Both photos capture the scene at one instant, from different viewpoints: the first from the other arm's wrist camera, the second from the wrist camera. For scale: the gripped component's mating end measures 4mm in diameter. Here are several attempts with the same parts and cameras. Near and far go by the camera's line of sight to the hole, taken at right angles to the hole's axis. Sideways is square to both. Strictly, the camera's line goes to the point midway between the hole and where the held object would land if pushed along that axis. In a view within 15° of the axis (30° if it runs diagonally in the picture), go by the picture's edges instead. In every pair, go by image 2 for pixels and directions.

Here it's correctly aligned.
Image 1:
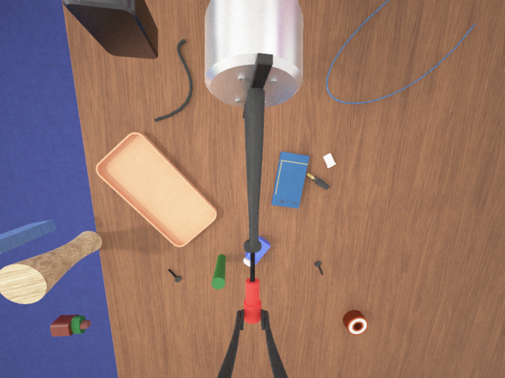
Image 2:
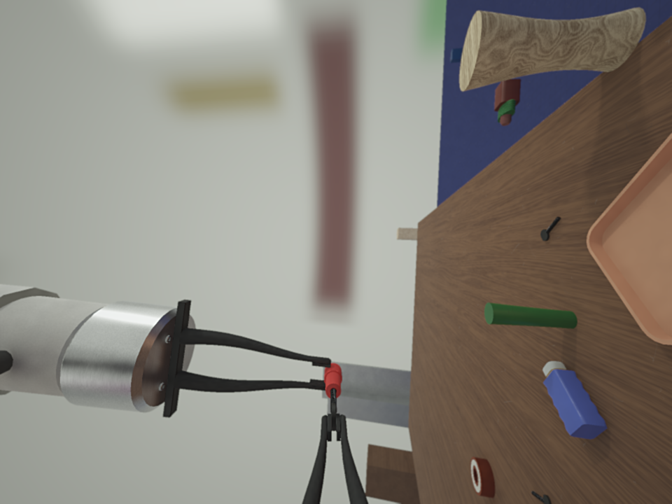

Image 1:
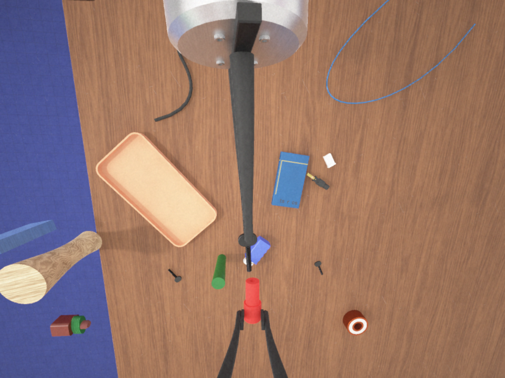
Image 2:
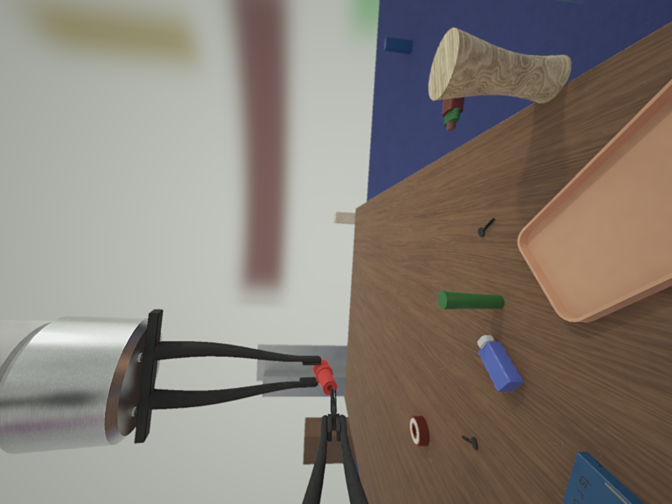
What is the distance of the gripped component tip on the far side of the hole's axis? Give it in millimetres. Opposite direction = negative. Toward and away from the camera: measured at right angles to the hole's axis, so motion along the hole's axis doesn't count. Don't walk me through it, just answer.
-2.4
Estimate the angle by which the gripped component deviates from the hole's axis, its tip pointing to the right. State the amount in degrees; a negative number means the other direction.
12
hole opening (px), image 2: x=330, y=388
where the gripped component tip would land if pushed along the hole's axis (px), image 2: x=330, y=384

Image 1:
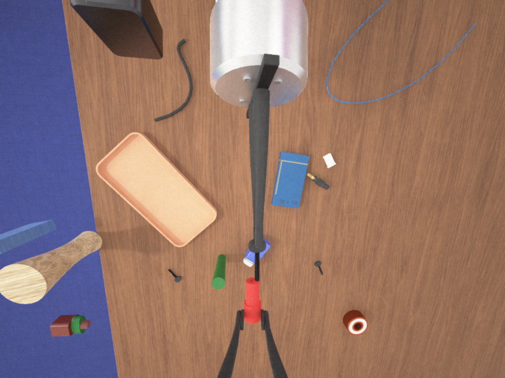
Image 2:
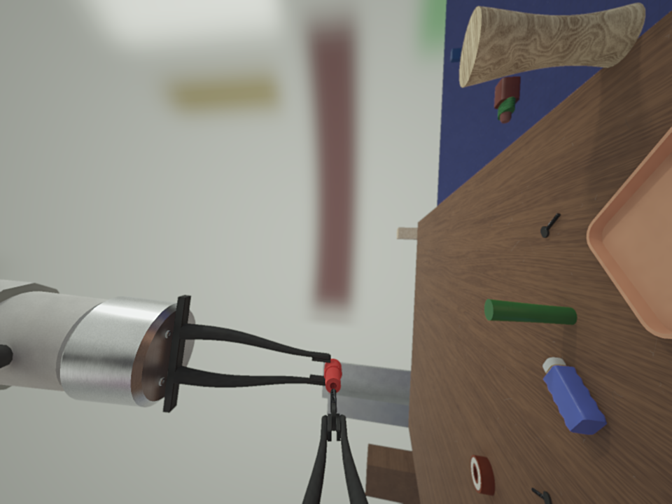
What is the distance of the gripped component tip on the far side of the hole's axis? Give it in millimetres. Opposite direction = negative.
3.6
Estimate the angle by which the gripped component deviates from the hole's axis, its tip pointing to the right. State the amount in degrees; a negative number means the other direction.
0
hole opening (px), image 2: x=333, y=385
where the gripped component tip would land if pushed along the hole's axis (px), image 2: x=333, y=391

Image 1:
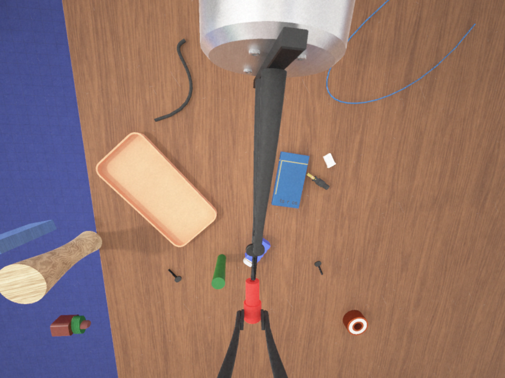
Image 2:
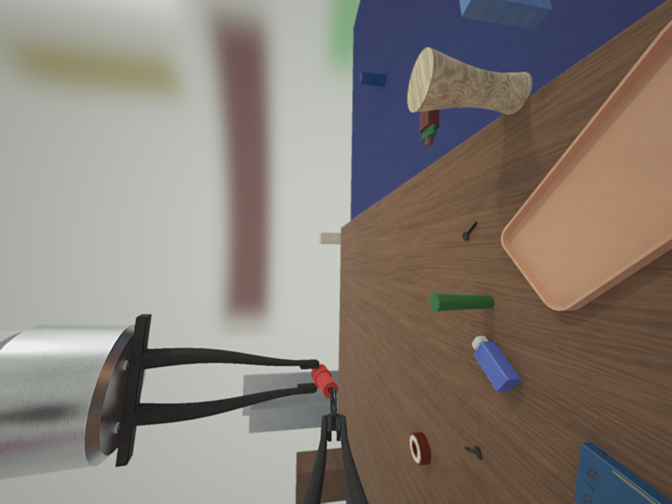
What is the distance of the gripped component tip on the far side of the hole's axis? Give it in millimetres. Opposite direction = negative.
1.4
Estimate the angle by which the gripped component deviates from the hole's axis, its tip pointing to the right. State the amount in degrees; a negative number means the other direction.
16
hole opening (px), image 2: x=330, y=390
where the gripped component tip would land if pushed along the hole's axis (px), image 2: x=333, y=390

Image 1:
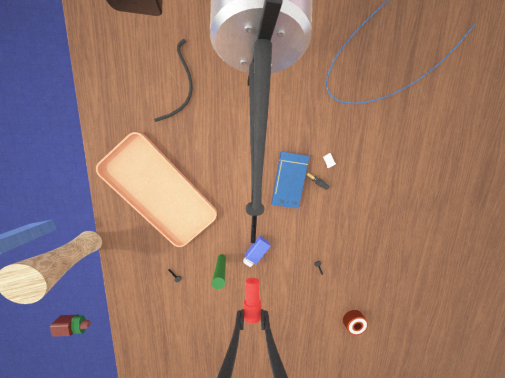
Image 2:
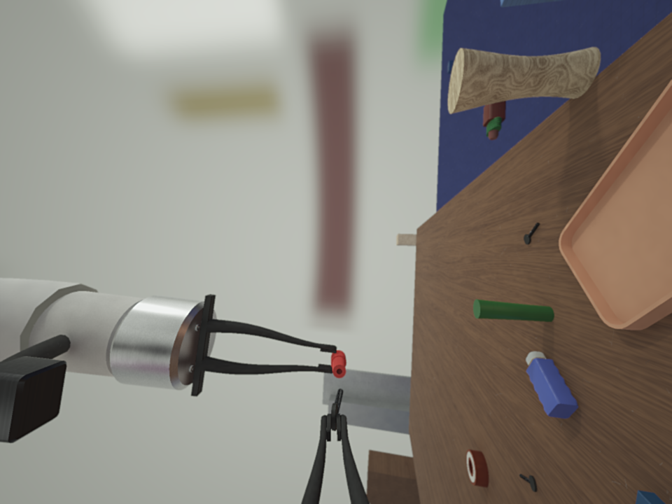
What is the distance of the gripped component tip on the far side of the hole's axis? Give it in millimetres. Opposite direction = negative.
0.3
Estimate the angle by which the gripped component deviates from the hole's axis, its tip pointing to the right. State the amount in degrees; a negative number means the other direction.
10
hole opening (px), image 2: x=339, y=371
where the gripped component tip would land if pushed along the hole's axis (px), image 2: x=339, y=371
